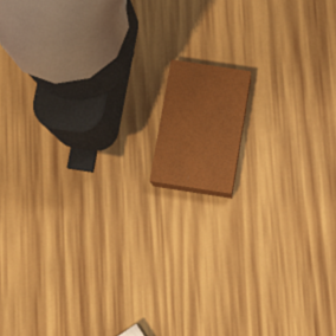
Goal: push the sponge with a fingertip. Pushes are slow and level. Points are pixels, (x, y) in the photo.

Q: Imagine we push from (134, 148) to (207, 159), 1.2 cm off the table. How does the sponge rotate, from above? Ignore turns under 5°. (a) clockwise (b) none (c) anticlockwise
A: c
